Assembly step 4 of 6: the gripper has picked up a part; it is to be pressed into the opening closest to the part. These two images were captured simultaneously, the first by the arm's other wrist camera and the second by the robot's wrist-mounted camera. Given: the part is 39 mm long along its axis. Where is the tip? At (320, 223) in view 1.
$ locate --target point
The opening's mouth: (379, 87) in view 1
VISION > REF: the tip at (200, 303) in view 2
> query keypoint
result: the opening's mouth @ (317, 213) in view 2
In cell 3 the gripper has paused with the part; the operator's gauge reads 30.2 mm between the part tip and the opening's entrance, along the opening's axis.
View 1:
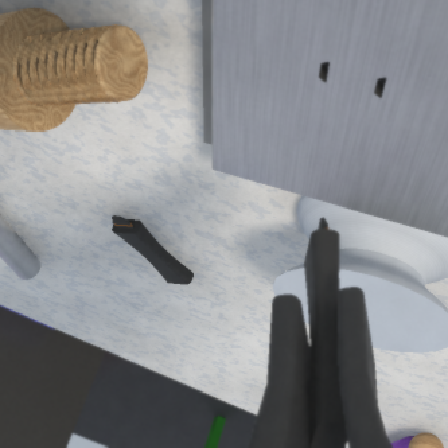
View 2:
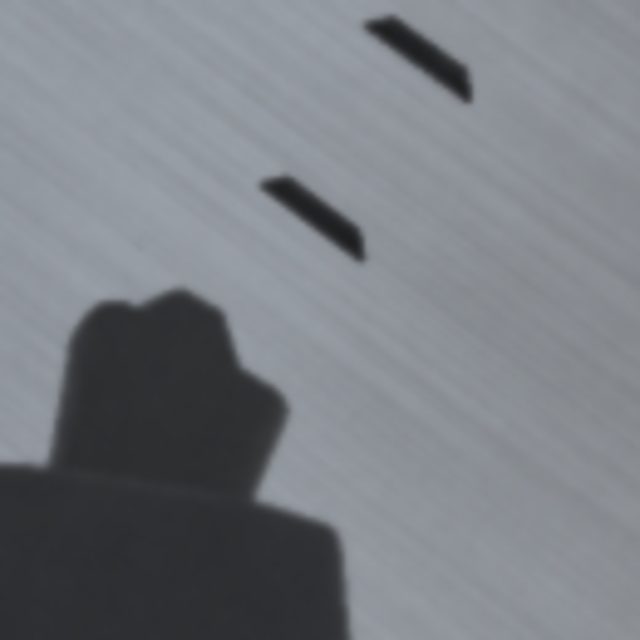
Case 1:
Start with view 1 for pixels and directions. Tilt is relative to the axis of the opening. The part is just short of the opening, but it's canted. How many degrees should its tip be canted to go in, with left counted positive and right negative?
-14°
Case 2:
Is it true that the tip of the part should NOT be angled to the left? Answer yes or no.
yes
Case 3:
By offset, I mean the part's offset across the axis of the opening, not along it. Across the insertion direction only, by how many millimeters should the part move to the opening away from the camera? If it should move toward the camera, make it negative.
+1.6 mm
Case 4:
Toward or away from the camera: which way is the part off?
Toward the camera
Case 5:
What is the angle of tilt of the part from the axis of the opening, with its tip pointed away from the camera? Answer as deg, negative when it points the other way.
19
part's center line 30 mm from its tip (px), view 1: (326, 382)
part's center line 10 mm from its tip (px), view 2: (161, 437)
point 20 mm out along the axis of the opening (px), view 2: (203, 292)
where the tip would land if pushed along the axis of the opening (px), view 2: (373, 182)
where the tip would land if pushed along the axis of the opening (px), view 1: (363, 77)
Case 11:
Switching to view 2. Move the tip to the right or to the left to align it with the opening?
left
